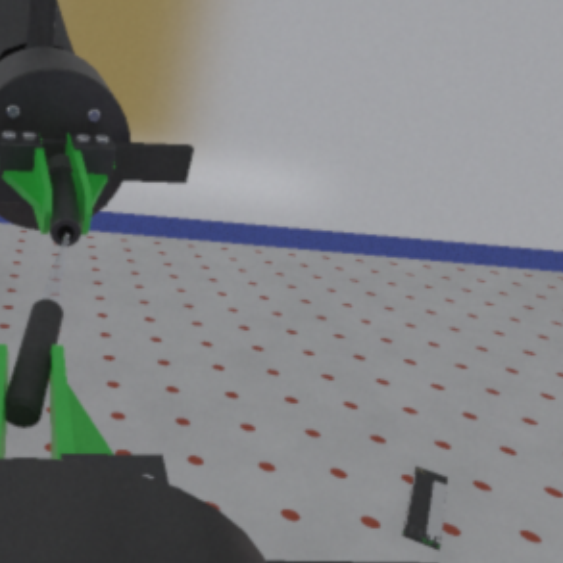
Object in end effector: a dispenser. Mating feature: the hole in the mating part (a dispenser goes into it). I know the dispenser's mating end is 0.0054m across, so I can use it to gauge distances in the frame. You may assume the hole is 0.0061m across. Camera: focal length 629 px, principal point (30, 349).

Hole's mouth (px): (65, 233)
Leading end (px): (67, 235)
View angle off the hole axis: 26°
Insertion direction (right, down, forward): [0.01, -0.60, 0.80]
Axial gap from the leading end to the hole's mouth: 19.2 mm
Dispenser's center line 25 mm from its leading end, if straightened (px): (70, 275)
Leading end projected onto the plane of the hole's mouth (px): (64, 209)

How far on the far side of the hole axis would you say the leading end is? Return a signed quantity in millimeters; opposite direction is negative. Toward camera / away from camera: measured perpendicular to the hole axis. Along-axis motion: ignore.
-8.8

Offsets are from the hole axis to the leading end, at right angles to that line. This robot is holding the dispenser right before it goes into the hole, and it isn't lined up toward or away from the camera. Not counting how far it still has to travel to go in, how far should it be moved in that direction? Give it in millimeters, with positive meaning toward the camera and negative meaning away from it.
-8.8 mm

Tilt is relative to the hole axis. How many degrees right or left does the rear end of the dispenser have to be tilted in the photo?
9° right.
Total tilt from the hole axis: 9°
